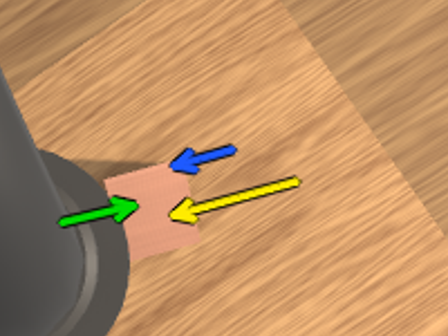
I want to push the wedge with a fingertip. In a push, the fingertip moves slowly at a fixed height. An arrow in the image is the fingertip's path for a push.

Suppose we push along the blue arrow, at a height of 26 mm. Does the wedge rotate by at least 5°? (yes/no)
yes
